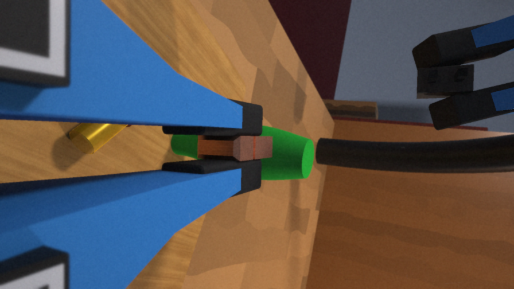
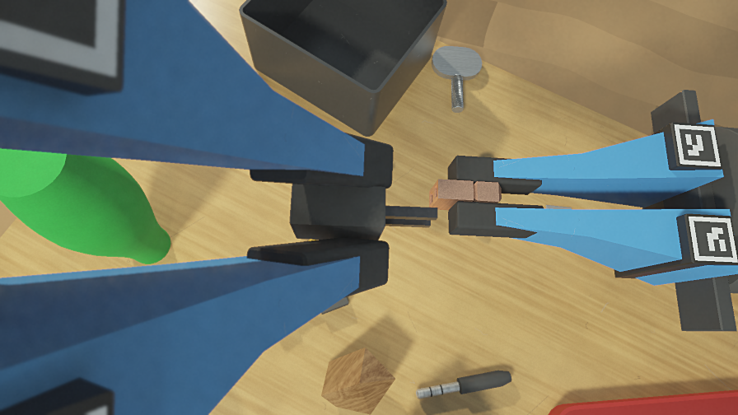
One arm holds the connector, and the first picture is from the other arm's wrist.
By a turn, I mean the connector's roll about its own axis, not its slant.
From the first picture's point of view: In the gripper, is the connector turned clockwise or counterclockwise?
clockwise

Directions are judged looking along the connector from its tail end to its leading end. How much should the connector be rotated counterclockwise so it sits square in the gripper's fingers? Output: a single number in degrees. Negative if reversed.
-16

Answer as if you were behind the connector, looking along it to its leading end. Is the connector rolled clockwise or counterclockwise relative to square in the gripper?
counterclockwise
